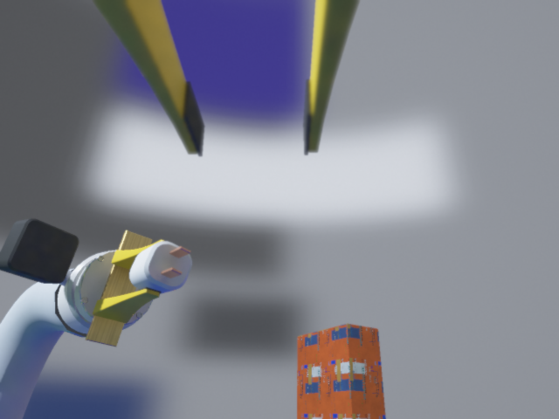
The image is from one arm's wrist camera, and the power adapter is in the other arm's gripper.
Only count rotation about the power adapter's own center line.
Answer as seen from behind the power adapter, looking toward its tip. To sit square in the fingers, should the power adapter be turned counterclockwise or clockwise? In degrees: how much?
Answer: 6° clockwise
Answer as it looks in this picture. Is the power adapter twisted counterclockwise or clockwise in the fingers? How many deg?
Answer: 6° clockwise
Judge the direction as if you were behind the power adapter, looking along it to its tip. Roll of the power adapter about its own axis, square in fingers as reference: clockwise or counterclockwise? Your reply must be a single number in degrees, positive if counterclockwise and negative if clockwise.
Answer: 6
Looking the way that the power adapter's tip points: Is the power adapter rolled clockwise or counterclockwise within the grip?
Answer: Counterclockwise
